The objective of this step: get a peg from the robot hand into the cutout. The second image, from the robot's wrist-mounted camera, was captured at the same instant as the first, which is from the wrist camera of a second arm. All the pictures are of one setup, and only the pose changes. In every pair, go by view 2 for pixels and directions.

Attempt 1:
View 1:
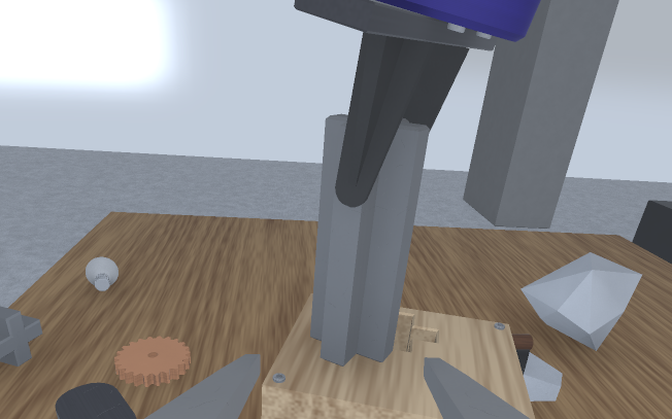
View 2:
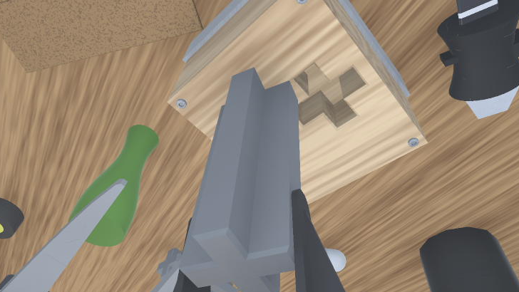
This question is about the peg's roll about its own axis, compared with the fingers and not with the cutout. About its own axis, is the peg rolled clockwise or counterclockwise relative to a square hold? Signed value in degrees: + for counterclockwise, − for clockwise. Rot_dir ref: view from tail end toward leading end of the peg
0
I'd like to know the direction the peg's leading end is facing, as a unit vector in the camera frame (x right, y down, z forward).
[0.09, -0.67, 0.74]

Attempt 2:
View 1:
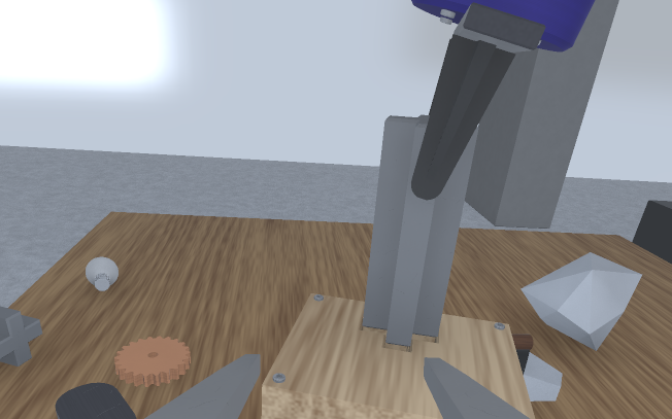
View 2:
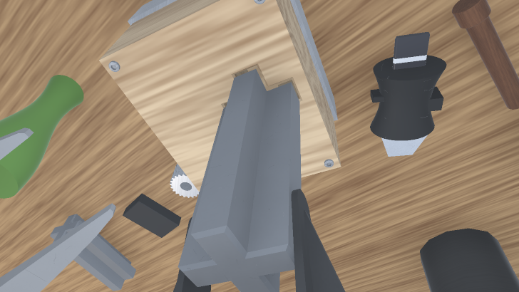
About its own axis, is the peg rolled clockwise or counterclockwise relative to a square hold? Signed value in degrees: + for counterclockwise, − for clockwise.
0
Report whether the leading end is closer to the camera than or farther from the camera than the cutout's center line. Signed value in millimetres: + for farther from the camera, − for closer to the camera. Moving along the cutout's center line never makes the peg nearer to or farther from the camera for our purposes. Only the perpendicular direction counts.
0
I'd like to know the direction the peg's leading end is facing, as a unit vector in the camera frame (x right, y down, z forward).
[0.10, -0.66, 0.74]

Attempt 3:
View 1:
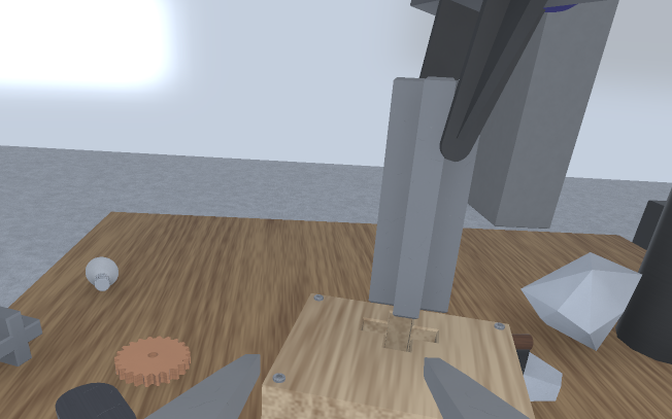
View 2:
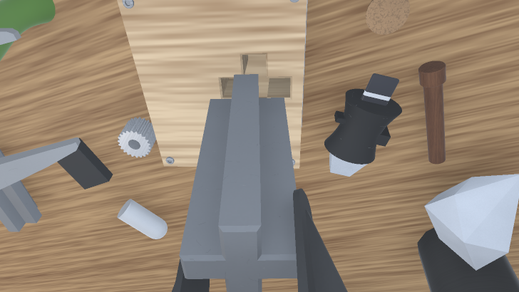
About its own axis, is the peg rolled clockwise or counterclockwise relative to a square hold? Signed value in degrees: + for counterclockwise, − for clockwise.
-23
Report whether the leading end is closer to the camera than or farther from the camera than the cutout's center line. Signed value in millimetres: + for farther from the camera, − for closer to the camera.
2
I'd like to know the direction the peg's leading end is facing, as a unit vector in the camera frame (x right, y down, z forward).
[0.02, -0.64, 0.77]

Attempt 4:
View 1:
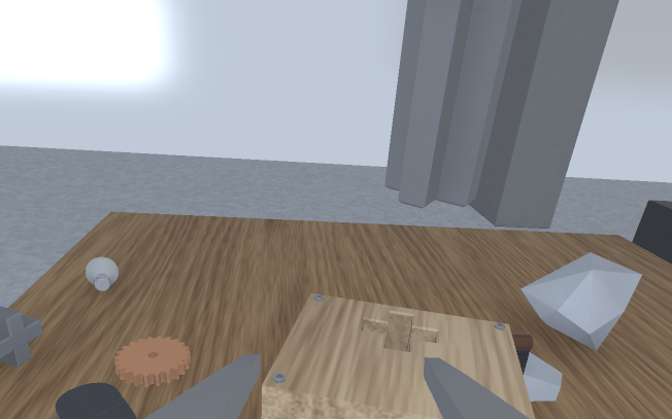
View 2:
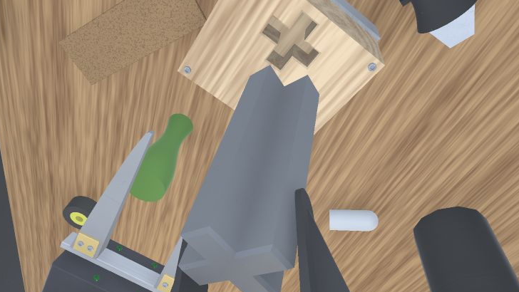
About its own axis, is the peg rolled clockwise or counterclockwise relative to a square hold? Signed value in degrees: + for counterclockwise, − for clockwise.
10
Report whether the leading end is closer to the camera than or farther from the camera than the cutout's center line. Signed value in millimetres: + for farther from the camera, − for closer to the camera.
4
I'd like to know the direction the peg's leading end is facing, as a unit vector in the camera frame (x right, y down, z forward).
[0.22, -0.68, 0.70]

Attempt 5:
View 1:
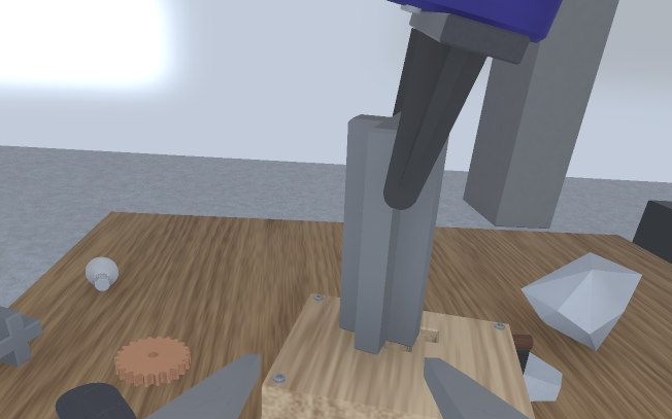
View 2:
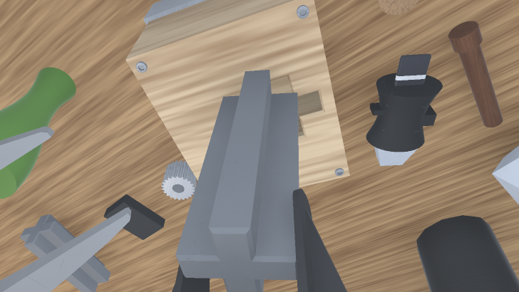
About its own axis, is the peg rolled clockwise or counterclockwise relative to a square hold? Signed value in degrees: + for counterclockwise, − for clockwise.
-19
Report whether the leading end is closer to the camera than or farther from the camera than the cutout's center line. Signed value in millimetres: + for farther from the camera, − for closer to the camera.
-7
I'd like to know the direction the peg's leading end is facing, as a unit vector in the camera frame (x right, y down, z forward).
[0.10, -0.66, 0.74]

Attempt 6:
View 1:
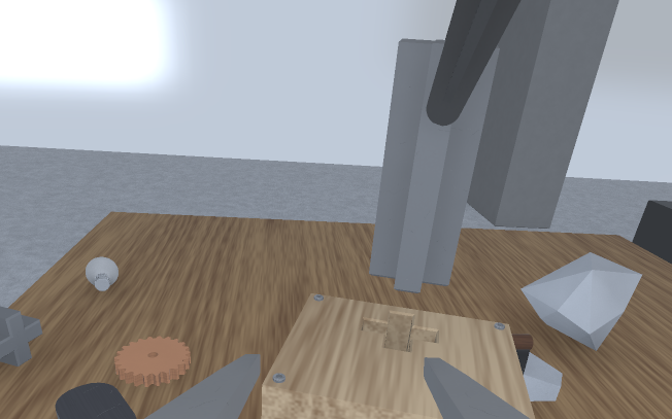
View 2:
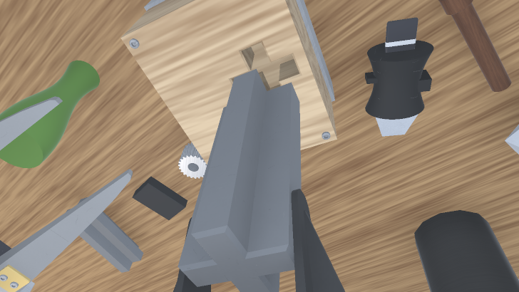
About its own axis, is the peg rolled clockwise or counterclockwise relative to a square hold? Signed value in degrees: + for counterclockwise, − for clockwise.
0
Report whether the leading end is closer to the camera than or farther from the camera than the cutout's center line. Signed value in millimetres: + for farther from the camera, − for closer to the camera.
0
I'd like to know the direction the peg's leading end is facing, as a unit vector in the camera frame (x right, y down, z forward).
[0.10, -0.66, 0.74]
